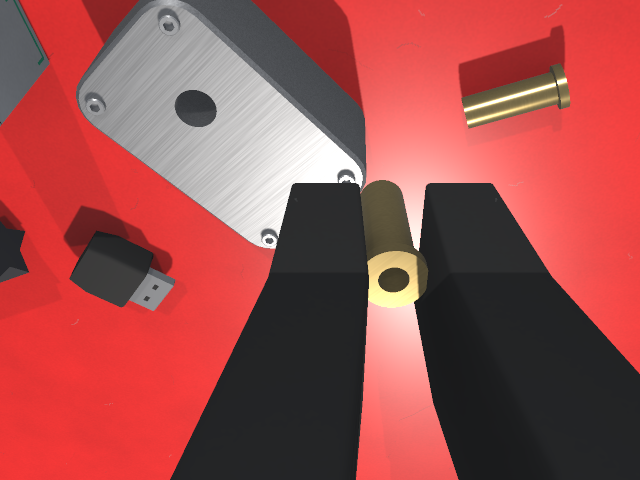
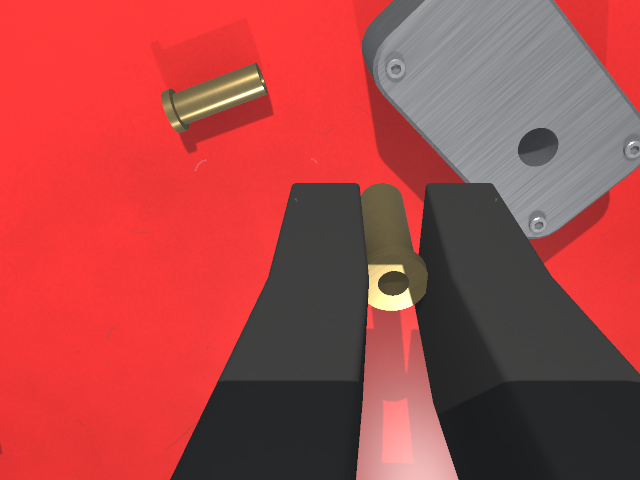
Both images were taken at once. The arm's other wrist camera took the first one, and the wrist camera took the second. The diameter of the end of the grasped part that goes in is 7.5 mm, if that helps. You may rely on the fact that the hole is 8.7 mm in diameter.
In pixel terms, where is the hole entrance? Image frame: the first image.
(195, 108)
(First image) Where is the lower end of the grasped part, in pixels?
(381, 199)
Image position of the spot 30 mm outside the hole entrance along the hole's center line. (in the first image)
(163, 196)
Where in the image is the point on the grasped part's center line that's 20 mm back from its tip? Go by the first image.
(391, 268)
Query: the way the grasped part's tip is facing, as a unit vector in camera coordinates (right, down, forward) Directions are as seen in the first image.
[0.00, -0.56, 0.83]
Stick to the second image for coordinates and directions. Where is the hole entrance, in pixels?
(538, 147)
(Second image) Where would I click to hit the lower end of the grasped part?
(381, 202)
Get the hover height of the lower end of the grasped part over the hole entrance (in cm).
2.9 cm
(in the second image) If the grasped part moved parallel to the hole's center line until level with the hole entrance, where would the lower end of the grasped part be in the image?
(364, 147)
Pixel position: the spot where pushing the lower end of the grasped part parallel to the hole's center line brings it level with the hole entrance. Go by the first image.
(376, 114)
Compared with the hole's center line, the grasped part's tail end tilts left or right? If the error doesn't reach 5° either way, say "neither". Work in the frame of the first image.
neither
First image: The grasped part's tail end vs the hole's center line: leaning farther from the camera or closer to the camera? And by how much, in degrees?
Closer, 7°
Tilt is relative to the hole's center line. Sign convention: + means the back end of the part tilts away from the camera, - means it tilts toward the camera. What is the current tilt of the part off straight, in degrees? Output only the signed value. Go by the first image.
-7
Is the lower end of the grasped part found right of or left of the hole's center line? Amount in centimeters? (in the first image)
Right, 3.7 cm
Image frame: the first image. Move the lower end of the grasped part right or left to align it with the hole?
Left
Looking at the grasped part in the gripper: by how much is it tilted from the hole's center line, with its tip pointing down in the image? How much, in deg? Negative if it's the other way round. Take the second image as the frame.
-7
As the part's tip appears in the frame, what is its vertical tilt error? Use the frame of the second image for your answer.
Tip tilted up
